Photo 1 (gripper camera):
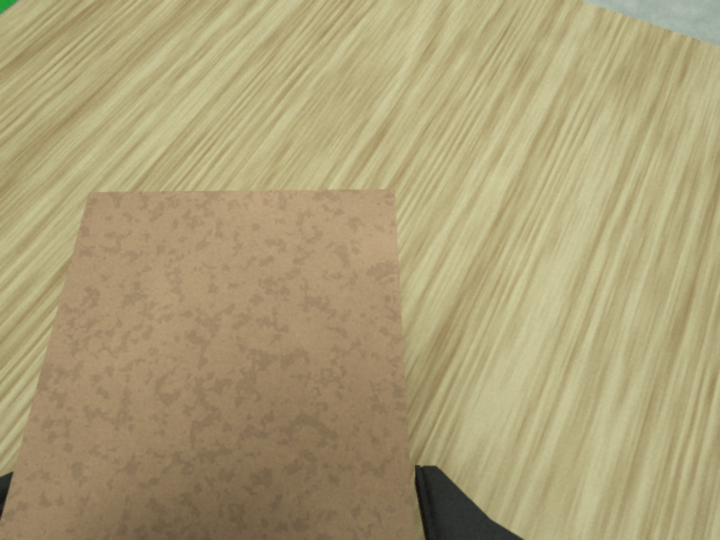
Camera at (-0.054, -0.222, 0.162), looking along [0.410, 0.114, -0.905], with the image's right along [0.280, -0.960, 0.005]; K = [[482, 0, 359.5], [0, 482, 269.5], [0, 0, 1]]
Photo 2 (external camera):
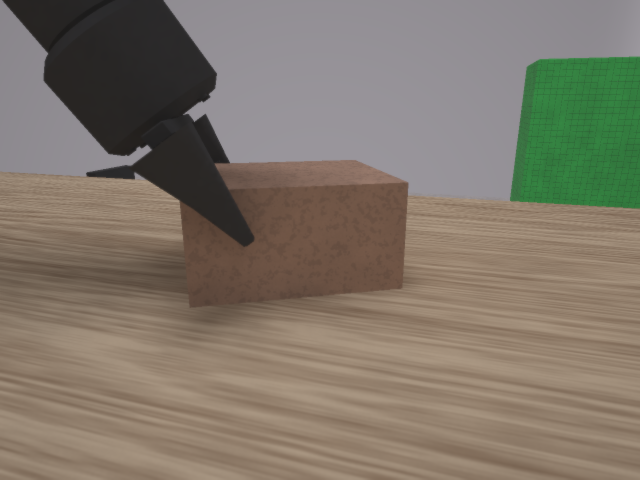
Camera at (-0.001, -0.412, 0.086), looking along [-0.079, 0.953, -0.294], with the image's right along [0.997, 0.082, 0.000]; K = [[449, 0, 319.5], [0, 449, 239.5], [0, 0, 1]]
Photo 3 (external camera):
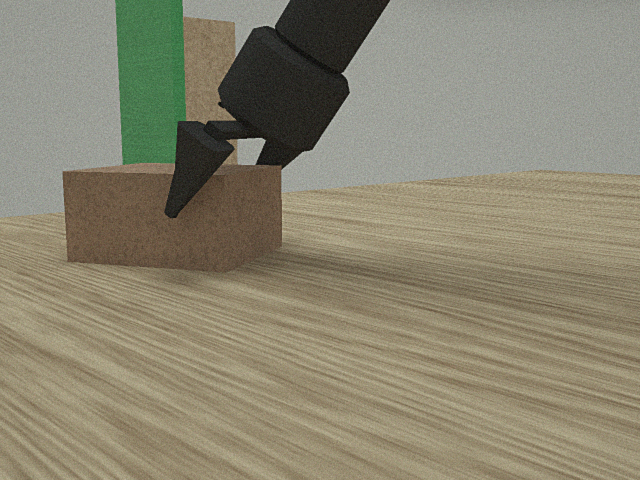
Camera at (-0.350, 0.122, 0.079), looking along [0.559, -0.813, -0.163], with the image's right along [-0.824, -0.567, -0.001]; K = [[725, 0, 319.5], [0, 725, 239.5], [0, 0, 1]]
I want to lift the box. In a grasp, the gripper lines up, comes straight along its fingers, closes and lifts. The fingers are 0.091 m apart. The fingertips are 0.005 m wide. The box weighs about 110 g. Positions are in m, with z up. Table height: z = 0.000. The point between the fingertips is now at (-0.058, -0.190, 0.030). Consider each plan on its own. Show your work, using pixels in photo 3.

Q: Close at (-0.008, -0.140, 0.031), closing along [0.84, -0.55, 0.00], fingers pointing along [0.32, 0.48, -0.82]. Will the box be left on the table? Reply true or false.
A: Open fingertips: (79, 198) and (92, 215)
Their height above the table: 0.031 m
Way in: clear.
The fingers overlap it by 0.026 m from their tips.
They meet a corner or a slope.
That's too steep for friction to hold.
Answer: true

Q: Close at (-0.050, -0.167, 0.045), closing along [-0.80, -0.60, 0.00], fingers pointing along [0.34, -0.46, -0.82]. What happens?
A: Open fingertips: (90, 182) and (253, 181)
Their height above the table: 0.045 m
Way in: a finger hits the box at (86, 172).
Answer: A finger hits the box on the way in.

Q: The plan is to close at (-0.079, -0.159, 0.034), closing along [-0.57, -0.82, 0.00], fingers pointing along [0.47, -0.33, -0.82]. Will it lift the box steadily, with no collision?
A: Open fingertips: (111, 210) and (281, 202)
Their height above the table: 0.034 m
Way in: clear.
The fingers overlap it by 0.022 m from their tips.
They meet a corner or a slope.
That's too steep for friction to hold.
Answer: No.

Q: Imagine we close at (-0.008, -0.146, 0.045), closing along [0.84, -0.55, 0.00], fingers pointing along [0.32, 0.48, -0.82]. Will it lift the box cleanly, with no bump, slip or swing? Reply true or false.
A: Open fingertips: (86, 175) and (101, 187)
Their height above the table: 0.045 m
Way in: clear.
The fingers overlap it by 0.009 m from their tips.
They meet a corner or a slope.
That's too steep for friction to hold.
Answer: false

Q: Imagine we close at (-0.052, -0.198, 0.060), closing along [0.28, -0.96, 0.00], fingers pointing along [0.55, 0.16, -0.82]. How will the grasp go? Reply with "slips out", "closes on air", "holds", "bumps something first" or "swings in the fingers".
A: Open fingertips: (172, 156) and (243, 150)
Their height above the table: 0.060 m
Way in: clear.
Between the pads: nothing. They close 0.009 m short of it.
Answer: closes on air

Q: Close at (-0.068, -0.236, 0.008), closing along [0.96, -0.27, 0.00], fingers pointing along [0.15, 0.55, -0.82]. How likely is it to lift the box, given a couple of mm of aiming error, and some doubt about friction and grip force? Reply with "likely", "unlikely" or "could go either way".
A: Open fingertips: (234, 226) and (320, 243)
Their height above the table: 0.008 m
Way in: clear.
The fingers overlap it by 0.010 m from their tips.
They meet a corner or a slope.
That's too steep for friction to hold.
Answer: unlikely
